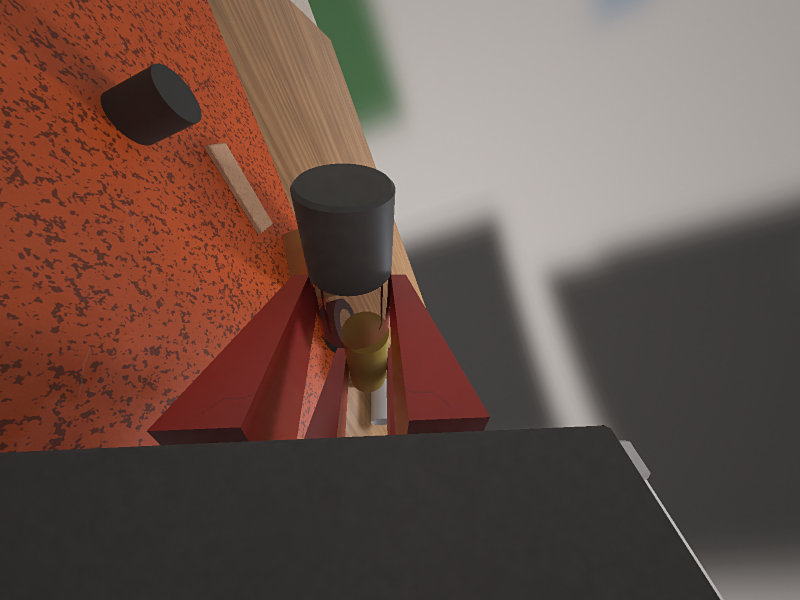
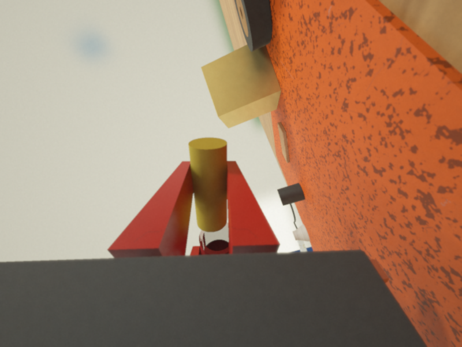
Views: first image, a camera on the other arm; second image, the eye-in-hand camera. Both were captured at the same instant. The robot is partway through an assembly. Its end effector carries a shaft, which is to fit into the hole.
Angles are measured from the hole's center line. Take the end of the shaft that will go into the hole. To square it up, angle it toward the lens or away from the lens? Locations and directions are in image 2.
Away from the lens
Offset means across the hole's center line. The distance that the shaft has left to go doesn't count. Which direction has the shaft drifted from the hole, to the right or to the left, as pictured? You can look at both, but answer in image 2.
It has drifted to the left.
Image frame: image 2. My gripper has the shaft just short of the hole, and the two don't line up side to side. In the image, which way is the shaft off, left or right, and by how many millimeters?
Left, 2.9 mm
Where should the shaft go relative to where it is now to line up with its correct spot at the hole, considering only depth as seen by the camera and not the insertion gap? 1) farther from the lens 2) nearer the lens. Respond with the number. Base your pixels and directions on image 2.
2
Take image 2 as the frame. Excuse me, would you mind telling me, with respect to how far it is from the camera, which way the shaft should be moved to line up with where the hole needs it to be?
Nearer the camera
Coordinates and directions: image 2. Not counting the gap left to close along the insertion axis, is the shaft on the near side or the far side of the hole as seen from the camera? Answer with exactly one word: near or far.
far
